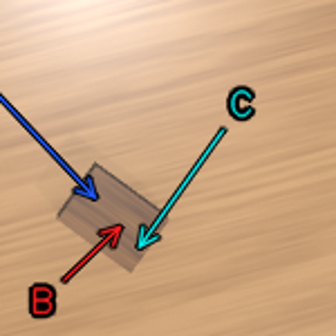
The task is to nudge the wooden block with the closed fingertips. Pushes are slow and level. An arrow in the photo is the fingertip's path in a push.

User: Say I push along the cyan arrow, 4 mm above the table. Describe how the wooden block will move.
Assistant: It slides, and turns clockwise by about 45° (seen from above).
